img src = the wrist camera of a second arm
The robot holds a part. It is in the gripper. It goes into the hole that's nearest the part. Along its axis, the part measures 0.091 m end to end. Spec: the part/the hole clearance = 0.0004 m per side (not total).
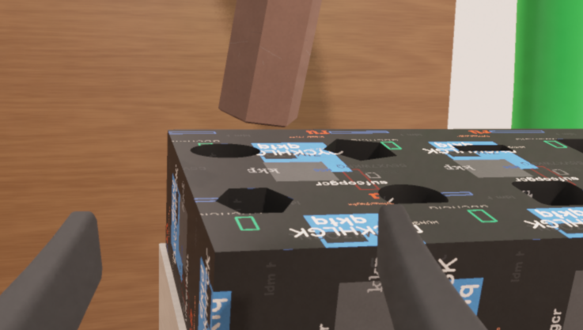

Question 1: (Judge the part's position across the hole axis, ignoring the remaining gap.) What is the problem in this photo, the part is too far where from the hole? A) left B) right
A

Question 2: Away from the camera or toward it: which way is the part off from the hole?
toward

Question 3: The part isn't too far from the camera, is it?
No, it isn't.

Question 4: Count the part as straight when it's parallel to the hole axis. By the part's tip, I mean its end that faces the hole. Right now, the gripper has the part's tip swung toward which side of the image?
Left

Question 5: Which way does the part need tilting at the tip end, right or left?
Right

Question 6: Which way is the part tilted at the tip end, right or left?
Left
